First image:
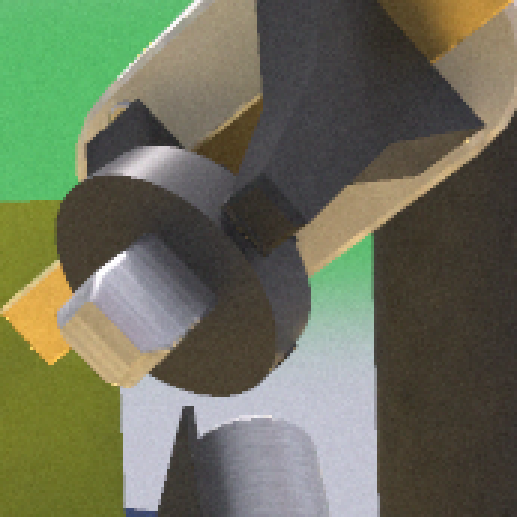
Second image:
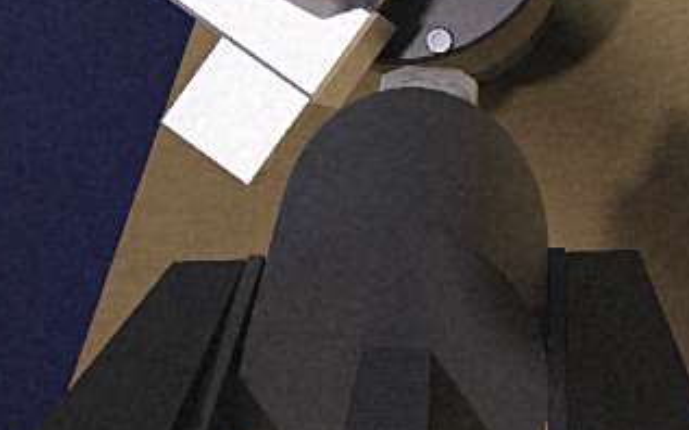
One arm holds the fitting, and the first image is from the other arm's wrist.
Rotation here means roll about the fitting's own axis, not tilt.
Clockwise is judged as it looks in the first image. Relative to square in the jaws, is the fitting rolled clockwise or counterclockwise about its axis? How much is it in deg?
Counterclockwise, 6 deg

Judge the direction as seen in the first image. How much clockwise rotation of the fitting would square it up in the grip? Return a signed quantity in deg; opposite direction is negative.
+6

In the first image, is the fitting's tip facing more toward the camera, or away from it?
Toward

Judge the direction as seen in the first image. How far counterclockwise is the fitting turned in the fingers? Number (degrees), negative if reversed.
+6
